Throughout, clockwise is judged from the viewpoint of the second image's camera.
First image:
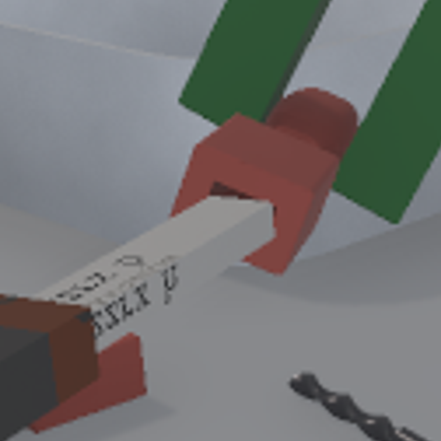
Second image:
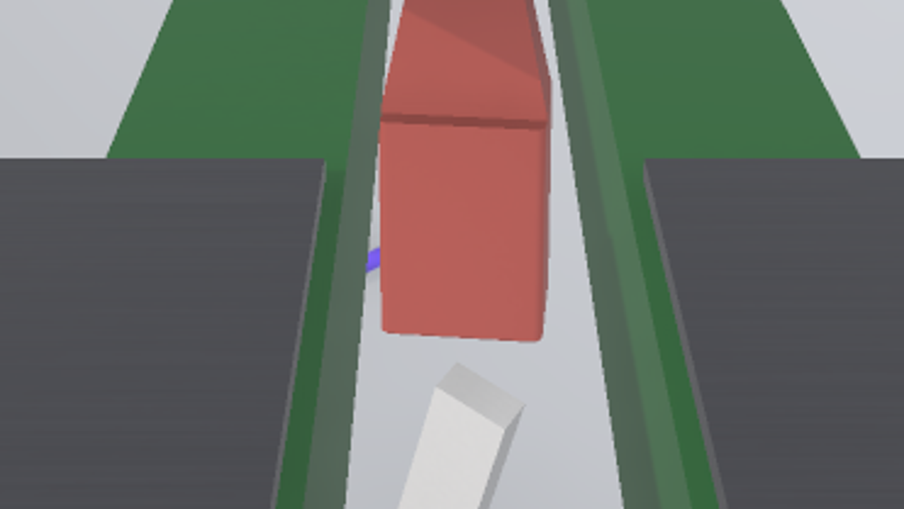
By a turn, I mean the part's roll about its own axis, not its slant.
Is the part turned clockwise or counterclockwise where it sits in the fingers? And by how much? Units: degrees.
Clockwise, 6 deg
